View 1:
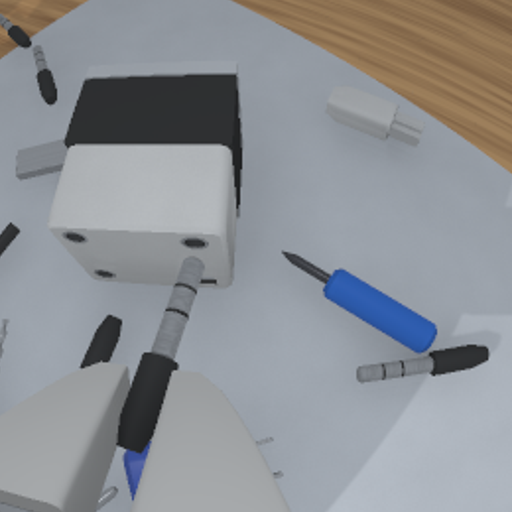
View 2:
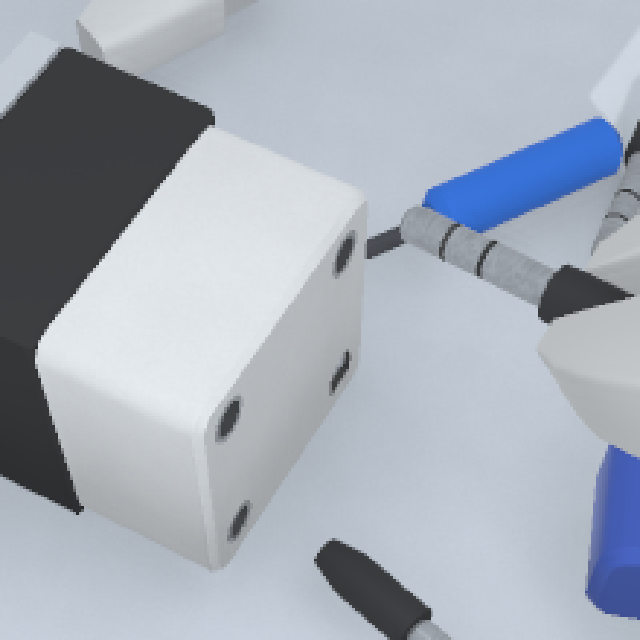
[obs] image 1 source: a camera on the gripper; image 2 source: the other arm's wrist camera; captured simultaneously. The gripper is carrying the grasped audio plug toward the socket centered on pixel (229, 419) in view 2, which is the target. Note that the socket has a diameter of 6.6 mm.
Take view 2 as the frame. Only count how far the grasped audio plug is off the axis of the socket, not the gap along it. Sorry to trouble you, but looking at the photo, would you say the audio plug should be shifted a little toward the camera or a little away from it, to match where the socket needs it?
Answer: toward
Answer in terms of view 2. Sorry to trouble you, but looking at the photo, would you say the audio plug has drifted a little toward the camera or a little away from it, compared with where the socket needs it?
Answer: away
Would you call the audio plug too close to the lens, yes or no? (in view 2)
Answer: No
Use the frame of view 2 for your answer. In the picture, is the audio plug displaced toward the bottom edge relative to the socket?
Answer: No
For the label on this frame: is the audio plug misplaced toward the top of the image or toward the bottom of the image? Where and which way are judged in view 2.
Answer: Top
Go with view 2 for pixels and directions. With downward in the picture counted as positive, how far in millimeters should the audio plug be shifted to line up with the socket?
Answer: +41.6 mm
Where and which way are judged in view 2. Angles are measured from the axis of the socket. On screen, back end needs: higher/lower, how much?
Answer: Higher, 3°
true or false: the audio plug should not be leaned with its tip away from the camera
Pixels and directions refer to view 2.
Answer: true
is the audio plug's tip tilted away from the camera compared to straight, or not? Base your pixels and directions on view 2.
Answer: yes
